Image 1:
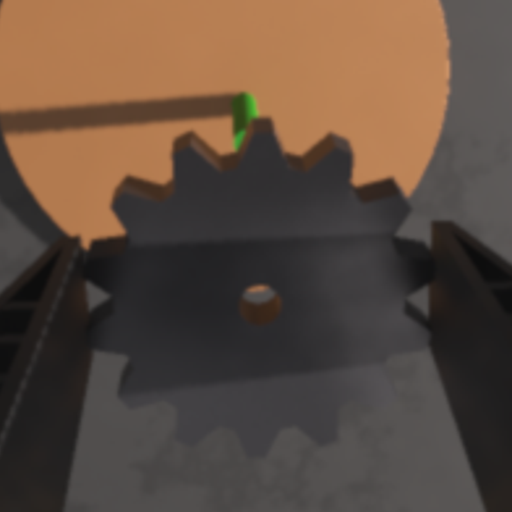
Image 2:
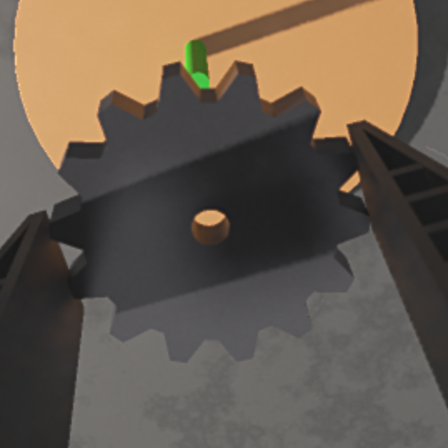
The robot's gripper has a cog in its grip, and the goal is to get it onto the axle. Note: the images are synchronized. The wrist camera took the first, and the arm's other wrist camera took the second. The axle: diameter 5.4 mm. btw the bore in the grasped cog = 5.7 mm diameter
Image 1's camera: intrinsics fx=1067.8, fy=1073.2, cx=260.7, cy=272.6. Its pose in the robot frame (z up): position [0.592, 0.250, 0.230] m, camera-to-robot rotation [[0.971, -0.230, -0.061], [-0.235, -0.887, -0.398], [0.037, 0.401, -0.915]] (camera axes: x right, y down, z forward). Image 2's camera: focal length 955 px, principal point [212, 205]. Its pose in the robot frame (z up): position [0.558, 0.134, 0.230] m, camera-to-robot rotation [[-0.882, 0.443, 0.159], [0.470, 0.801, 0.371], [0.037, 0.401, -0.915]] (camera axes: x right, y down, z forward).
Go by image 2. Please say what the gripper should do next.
It's lined up and straight, so push it straight on.
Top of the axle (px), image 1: [247, 143]
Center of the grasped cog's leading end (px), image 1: [258, 284]
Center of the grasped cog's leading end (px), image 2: [208, 208]
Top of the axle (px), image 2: [198, 84]
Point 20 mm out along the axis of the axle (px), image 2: [200, 113]
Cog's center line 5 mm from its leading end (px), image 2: [210, 222]
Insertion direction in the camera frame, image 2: [-0.04, -0.40, 0.92]
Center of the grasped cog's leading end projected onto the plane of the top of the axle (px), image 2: [198, 84]
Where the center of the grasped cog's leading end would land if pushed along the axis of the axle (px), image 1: [246, 143]
